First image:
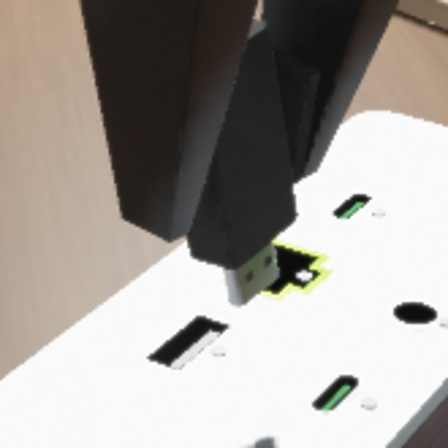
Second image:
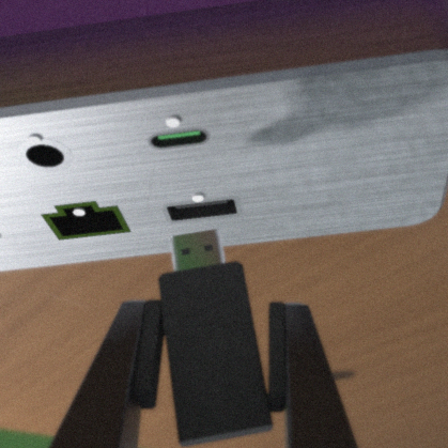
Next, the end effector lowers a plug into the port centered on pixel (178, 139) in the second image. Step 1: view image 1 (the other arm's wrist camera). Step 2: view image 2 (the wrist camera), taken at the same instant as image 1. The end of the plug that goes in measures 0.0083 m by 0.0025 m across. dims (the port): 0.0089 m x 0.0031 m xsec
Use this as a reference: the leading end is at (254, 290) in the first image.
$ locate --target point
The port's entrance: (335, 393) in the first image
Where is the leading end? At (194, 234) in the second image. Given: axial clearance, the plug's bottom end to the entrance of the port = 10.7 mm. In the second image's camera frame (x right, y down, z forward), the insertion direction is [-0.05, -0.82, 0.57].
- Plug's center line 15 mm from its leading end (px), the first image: (234, 178)
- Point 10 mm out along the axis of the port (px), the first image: (340, 322)
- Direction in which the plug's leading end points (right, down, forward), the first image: [0.12, 0.79, 0.60]
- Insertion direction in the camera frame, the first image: [-0.06, 0.81, 0.58]
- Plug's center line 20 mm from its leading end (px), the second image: (213, 355)
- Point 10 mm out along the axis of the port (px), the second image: (178, 191)
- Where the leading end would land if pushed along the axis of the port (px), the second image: (193, 181)
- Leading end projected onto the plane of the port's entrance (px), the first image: (252, 365)
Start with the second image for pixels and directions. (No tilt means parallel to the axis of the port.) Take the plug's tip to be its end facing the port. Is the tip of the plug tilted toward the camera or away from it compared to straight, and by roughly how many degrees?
Toward the camera, 6.9°
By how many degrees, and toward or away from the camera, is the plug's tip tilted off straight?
6.9 degrees, toward the camera.
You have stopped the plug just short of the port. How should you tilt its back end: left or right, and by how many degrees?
Left, 7.5°
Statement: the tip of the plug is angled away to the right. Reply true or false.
false
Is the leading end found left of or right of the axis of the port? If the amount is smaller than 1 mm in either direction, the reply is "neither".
Right
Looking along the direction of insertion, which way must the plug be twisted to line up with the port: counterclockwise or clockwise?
counterclockwise
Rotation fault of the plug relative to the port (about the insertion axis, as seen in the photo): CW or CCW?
CW
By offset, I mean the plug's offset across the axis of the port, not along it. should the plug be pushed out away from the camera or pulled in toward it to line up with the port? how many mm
pulled in toward the camera, 11.2 mm
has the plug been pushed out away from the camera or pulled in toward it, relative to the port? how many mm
pushed out away from the camera, 11.2 mm
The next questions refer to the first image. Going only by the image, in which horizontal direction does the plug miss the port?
Leftward
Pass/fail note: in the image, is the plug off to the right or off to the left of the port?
Off to the left
